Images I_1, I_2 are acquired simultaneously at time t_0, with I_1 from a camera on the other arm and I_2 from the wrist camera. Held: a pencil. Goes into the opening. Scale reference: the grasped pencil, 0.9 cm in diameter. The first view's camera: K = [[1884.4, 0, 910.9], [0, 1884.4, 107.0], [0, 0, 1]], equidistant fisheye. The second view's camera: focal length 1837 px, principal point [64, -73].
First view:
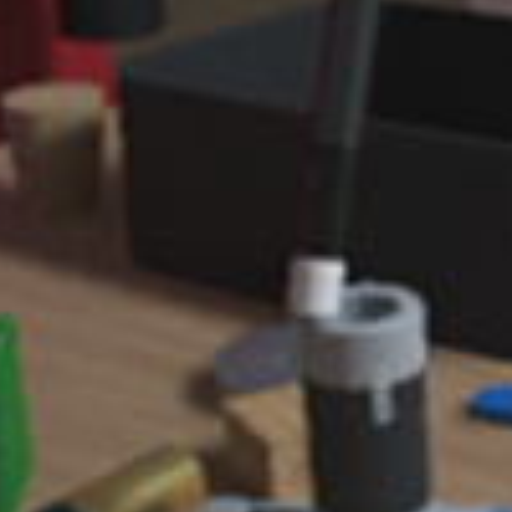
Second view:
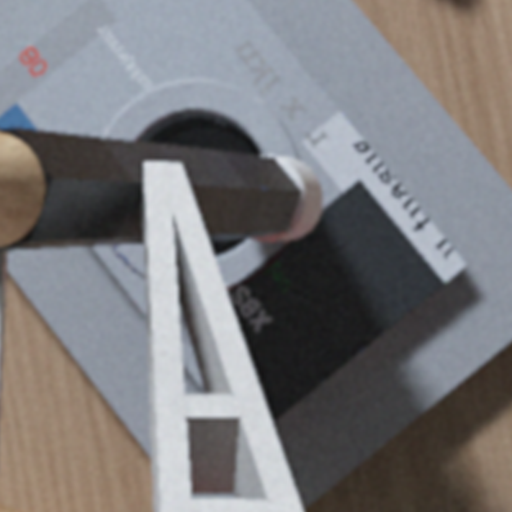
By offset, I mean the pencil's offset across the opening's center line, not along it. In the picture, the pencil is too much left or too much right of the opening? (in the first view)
Too much left
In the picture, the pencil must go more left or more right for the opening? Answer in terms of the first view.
More right
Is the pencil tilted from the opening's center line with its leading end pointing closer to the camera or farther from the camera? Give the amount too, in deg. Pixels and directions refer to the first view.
closer, 10 degrees
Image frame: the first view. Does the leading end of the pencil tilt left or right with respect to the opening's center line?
left
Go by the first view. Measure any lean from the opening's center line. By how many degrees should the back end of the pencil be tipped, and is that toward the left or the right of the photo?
11°, toward the left.
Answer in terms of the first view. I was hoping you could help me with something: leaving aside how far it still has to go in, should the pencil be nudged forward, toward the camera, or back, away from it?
back
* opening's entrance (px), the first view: [357, 307]
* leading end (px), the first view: [312, 314]
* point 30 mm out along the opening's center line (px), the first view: [348, 148]
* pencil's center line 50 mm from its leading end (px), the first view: [348, 36]
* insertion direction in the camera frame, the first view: [-0.03, 0.97, 0.26]
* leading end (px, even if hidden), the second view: [284, 198]
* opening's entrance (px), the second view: [196, 184]
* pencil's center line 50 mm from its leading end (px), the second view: [139, 194]
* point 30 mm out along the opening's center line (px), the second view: [184, 176]
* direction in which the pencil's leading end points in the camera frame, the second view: [0.35, 0.14, 0.92]
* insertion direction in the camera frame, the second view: [0.11, 0.16, 0.98]
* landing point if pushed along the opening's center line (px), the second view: [284, 199]
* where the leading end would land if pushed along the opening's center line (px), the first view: [312, 319]
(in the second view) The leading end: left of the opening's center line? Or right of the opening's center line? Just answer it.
right
